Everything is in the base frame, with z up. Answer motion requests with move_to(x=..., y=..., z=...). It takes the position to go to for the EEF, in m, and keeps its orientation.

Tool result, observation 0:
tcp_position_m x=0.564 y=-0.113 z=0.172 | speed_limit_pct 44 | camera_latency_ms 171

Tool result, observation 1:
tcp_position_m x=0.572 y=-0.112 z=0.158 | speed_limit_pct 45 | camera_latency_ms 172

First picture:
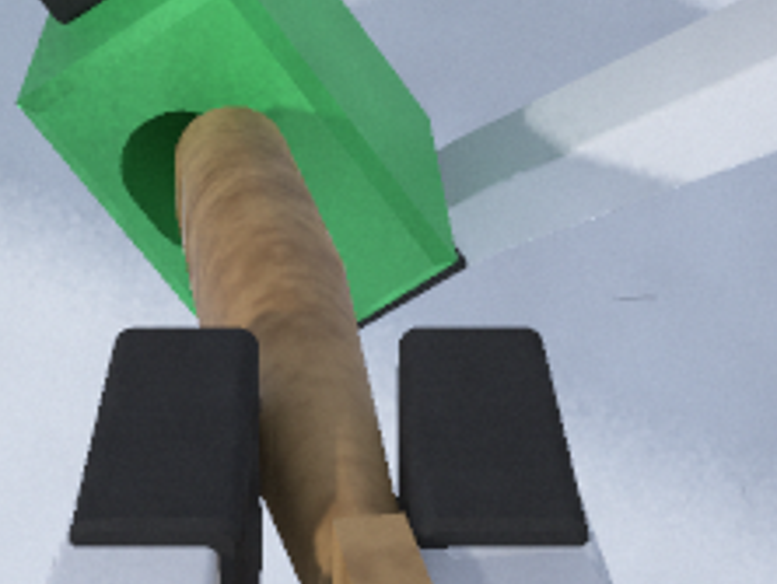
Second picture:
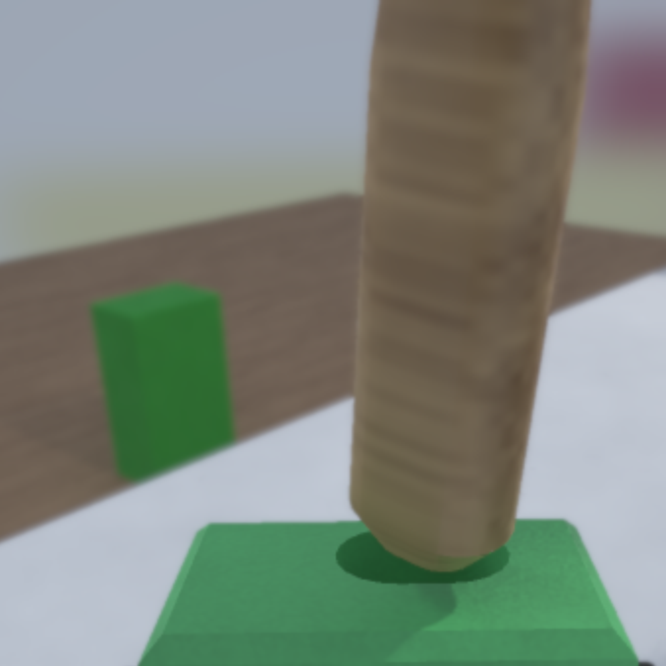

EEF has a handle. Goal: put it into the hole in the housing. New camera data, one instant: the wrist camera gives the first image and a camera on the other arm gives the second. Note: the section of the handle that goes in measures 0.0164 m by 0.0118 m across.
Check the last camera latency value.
172 ms
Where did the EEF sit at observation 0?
x=0.564 y=-0.113 z=0.172
